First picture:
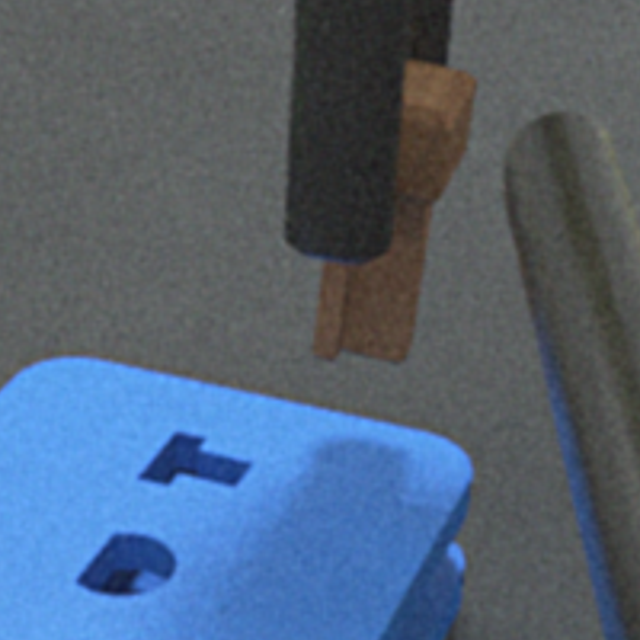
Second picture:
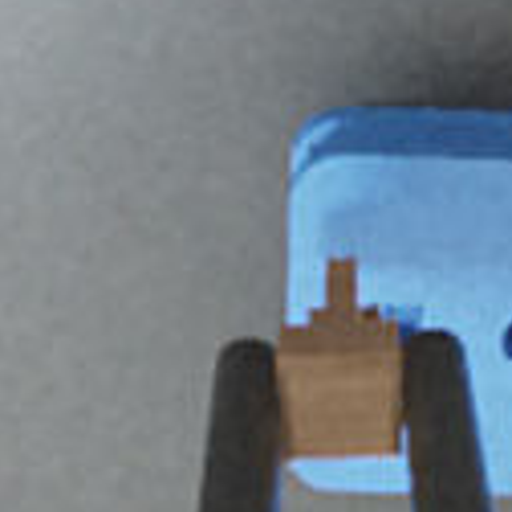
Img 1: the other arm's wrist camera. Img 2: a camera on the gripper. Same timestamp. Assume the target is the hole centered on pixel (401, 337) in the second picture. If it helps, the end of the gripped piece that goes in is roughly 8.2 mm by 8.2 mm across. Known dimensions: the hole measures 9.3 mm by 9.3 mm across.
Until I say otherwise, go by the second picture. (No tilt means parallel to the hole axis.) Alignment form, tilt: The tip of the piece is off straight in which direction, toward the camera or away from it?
The tip is off straight by 4° away from the camera.
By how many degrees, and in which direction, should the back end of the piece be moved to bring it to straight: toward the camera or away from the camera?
4°, away from the camera
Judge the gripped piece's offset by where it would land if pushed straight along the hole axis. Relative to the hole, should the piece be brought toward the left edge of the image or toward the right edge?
It should be brought toward the right edge.
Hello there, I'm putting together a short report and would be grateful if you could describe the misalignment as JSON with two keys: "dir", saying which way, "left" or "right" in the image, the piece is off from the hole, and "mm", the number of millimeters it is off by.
{"dir": "left", "mm": 6.4}
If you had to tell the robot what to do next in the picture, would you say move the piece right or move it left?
I'd say move it right.
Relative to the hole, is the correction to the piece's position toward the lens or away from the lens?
Away from the lens
